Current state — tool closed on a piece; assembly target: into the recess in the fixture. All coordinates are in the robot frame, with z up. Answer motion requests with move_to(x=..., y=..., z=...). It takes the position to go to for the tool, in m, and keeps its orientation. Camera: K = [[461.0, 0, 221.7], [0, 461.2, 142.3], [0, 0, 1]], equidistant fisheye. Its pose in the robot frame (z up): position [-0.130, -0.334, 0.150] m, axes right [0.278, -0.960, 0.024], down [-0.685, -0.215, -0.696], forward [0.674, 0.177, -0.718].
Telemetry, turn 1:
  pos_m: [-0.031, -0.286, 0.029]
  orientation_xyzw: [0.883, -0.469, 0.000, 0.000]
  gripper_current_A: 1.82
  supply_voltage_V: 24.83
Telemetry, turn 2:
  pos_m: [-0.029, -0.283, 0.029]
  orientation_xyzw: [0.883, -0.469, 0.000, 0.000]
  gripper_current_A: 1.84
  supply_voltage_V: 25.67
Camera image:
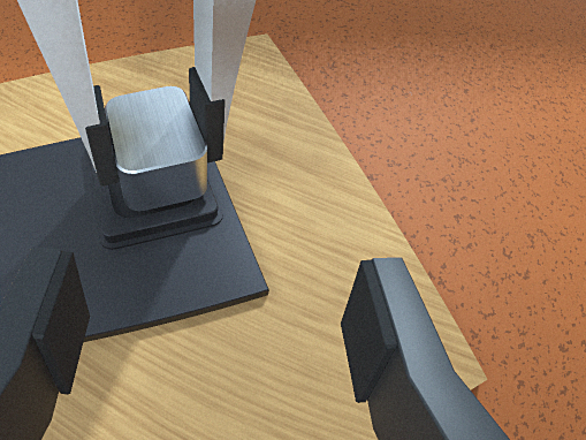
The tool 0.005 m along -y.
move_to(x=-0.029, y=-0.288, z=0.029)

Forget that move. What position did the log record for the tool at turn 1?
[-0.031, -0.286, 0.029]

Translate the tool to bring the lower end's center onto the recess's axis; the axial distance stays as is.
move_to(x=-0.030, y=-0.279, z=0.029)
